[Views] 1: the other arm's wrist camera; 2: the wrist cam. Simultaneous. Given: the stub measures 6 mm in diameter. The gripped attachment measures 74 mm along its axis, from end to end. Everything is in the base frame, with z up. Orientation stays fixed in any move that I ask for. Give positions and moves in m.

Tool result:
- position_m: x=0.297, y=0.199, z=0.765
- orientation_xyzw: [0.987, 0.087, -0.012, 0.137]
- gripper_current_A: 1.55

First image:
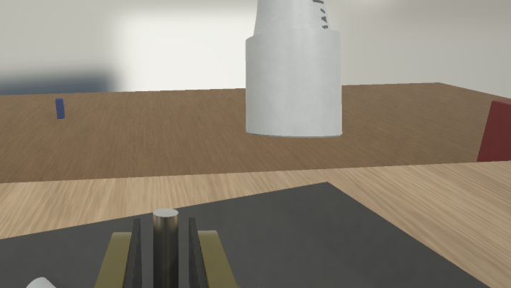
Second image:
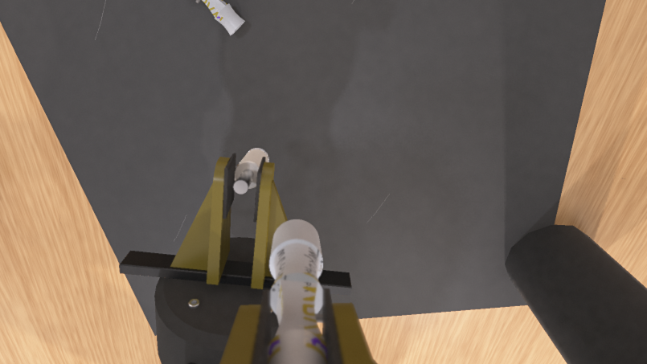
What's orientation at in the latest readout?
[0.987, 0.087, -0.012, 0.137]
